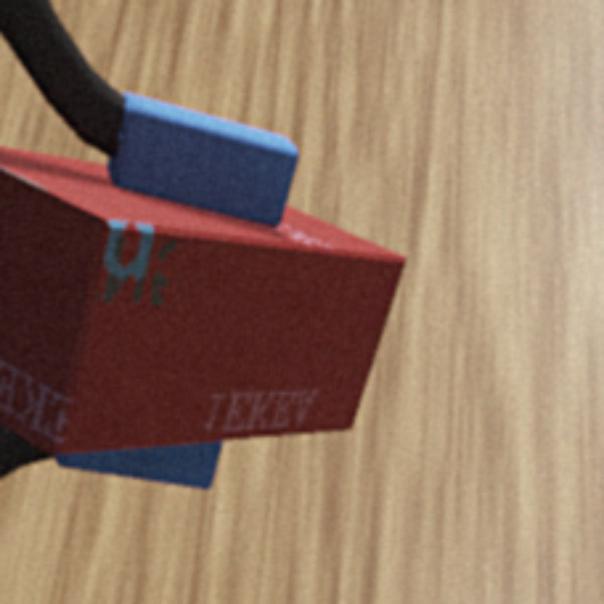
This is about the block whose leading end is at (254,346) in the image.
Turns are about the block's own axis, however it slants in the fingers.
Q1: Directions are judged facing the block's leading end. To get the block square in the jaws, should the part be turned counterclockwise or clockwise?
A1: Counterclockwise
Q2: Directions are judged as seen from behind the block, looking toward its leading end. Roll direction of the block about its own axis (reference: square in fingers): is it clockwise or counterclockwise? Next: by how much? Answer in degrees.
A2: 3° counterclockwise
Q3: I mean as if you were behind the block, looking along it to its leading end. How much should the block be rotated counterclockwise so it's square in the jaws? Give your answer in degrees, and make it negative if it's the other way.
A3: -3
